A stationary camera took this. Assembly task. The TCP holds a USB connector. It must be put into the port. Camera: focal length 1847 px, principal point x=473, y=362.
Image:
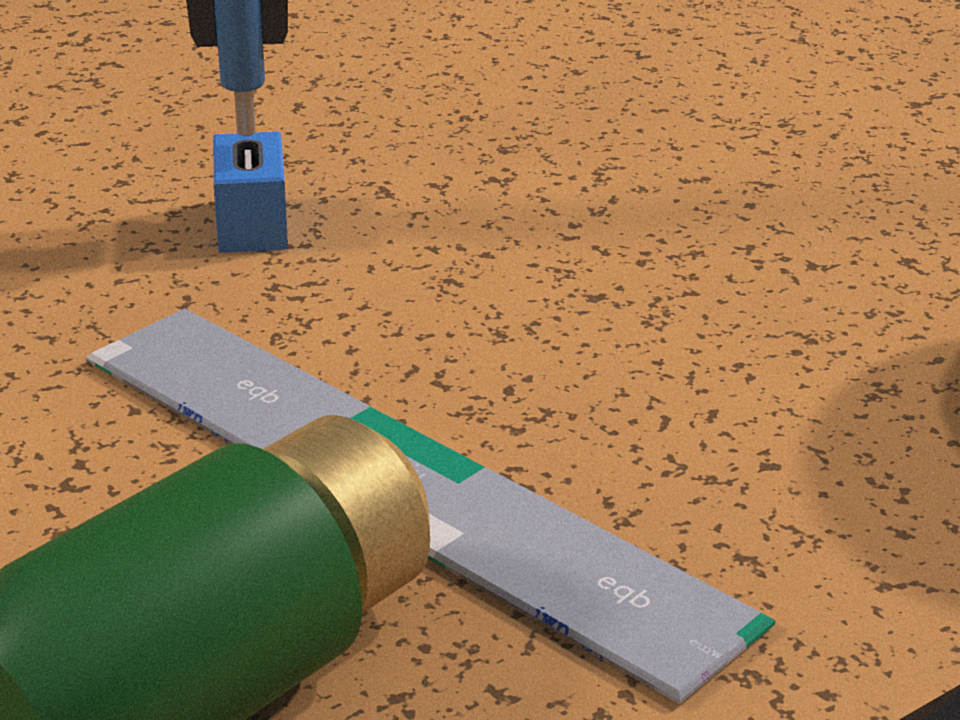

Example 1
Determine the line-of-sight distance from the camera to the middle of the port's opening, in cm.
25.3 cm
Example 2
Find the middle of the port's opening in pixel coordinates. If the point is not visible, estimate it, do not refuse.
x=247, y=155
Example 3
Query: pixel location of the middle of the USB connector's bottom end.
x=246, y=124
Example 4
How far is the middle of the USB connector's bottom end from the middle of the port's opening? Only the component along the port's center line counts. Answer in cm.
0.46 cm
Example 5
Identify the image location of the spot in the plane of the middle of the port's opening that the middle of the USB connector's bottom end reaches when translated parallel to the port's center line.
x=248, y=155
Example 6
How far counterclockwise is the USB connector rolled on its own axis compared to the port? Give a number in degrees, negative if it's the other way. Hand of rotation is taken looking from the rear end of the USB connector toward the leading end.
0
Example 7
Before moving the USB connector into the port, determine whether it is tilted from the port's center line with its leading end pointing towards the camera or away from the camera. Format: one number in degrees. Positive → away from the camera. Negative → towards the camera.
0
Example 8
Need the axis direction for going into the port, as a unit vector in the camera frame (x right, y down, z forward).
[-0.01, 0.85, 0.53]
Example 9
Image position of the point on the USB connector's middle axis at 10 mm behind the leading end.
x=241, y=54
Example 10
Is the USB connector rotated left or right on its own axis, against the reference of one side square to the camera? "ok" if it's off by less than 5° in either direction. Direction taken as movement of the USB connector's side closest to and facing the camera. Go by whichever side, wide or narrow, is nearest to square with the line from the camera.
ok
